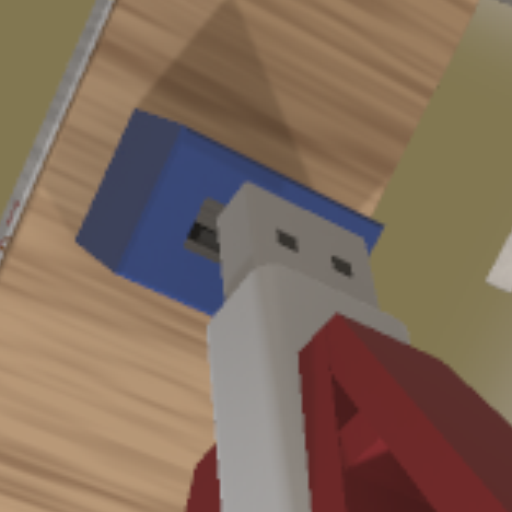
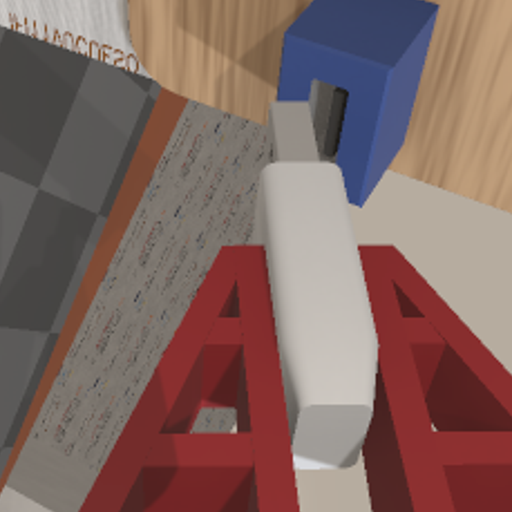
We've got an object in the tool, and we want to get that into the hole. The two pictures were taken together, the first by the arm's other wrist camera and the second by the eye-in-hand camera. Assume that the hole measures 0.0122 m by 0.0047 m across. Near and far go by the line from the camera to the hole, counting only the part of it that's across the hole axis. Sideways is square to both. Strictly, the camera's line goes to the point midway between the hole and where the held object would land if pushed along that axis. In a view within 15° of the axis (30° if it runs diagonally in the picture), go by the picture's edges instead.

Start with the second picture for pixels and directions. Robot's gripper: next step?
Tilt the object's back end 28 degrees left and 14 degrees away from the camera, pivoting on its leading end. Move the object 2.7 mm right and 1.2 mm towards the camera. Then guide it straight in.
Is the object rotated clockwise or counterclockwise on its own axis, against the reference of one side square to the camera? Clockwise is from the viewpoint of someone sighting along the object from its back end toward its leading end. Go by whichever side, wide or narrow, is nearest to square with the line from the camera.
Clockwise
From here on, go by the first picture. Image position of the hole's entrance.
(254, 249)
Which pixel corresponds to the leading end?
(290, 228)
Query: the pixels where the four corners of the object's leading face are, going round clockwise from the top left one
(245, 178), (365, 237), (333, 274), (214, 218)
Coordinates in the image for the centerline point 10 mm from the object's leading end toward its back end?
(303, 309)
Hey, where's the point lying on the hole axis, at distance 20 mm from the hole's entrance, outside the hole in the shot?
(350, 301)
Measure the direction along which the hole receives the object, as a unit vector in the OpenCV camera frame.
[-0.26, -0.35, 0.90]
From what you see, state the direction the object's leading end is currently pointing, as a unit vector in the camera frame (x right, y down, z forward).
[-0.01, -0.76, 0.65]
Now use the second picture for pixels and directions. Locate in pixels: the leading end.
(283, 142)
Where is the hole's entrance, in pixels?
(323, 126)
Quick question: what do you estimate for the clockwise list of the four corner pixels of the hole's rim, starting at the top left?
(312, 78), (349, 90), (333, 171), (300, 159)
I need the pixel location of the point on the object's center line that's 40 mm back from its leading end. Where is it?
(326, 417)
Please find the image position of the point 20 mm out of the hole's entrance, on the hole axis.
(248, 224)
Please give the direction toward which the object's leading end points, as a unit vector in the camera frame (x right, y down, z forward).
[-0.01, -0.76, 0.65]
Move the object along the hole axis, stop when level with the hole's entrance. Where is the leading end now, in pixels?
(301, 119)
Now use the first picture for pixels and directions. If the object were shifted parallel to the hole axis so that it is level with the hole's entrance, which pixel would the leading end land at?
(268, 217)
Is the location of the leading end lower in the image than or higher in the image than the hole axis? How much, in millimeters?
Higher, 2.9 mm
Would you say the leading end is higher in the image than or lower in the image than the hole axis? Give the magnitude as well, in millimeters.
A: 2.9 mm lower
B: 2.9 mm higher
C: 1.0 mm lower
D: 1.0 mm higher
B
